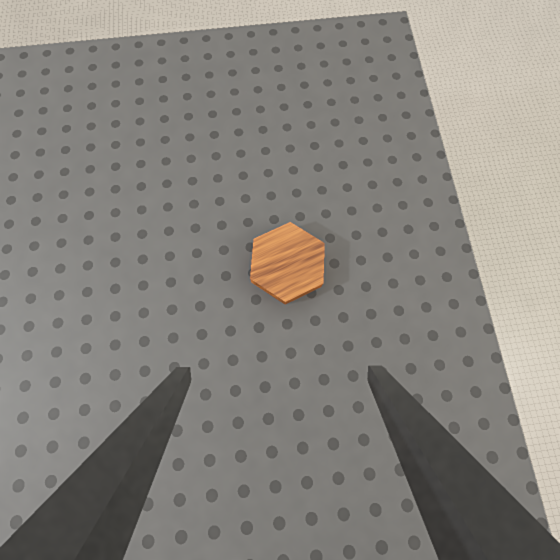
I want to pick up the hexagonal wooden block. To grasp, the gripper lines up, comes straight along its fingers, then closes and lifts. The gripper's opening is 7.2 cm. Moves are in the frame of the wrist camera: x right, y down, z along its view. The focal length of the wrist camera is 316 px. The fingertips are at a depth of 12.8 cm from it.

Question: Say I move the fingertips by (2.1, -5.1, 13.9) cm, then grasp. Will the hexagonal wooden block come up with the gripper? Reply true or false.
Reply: false

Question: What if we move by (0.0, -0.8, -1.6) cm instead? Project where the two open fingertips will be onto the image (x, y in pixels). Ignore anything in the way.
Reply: (177, 363) and (380, 362)

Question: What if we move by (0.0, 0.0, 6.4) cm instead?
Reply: (220, 342) and (338, 341)
